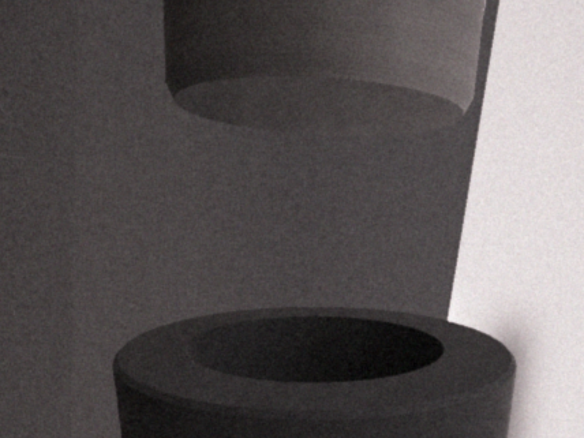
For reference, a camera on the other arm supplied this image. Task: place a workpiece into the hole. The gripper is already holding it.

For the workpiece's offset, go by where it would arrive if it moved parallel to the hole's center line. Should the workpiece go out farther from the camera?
Yes

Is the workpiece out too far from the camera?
No

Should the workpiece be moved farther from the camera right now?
Yes

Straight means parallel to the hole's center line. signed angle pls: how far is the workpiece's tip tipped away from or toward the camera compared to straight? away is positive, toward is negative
-3°

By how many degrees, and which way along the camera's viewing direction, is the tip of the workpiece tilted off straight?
3° toward the camera

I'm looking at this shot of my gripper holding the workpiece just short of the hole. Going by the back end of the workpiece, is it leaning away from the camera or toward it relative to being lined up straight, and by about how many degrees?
Away from the camera, 3°

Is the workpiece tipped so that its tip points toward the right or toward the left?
Its tip points toward the left.

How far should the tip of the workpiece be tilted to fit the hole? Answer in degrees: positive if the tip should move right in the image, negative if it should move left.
+3°

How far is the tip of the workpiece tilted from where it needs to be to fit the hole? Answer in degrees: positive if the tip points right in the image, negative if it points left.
-3°
